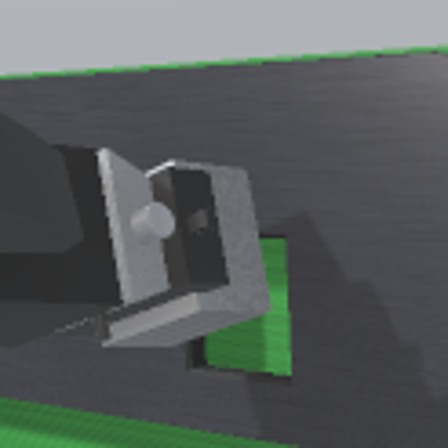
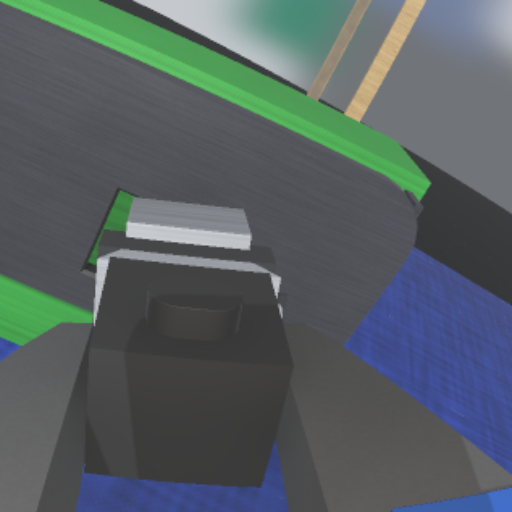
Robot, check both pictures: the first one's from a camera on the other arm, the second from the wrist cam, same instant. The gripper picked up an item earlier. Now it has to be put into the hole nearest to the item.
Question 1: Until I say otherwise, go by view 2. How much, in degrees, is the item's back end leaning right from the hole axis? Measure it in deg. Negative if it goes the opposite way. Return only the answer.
+1

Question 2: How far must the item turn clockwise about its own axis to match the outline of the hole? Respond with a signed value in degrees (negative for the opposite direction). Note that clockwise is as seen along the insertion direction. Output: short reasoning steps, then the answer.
Across its leading end, its midline runs from (131, 246) to (232, 257)
Matched to the hole, that would run from (135, 232) to (227, 270)
So it's rolled about 18° counterclockwise
Final answer: +18

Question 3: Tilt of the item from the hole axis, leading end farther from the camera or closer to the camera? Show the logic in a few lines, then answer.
Leading end at (182, 252)
50 mm back along its center line: (182, 363)
If it were straight, that would be at (171, 391)
The difference has a component of 27.3 px closer to the camera
At about 3.97 px/mm, that's 27.3 / 3.97 = 6.9 mm
Its back end leans asin(6.9 / 50) = 8° that way, so its leading end points farther from the camera
Final answer: farther

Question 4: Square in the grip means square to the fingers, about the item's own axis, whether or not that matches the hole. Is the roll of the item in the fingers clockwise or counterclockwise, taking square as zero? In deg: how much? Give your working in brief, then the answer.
Across its leading end, its midline runs from (131, 246) to (232, 257)
Square in the fingers, that would run from (131, 251) to (233, 251)
So it's rolled about 7° clockwise
Final answer: clockwise, 7 deg

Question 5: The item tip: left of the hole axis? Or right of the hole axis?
right

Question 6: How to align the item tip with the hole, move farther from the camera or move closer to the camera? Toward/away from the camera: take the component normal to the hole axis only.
farther

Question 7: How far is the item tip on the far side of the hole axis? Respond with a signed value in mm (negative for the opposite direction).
-8.4
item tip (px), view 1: (212, 260)
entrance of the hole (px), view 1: (233, 306)
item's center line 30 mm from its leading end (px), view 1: (85, 253)
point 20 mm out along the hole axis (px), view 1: (159, 320)
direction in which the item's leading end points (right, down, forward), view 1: [0.63, -0.05, 0.78]
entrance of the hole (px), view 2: (147, 252)
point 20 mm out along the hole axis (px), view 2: (140, 293)
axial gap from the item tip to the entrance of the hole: 11.2 mm
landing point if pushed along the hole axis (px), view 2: (184, 230)
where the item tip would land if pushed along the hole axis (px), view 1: (253, 254)

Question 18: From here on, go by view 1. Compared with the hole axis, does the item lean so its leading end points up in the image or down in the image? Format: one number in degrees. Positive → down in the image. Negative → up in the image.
+8

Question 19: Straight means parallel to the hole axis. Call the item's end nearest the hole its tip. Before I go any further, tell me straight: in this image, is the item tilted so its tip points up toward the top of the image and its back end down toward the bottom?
No
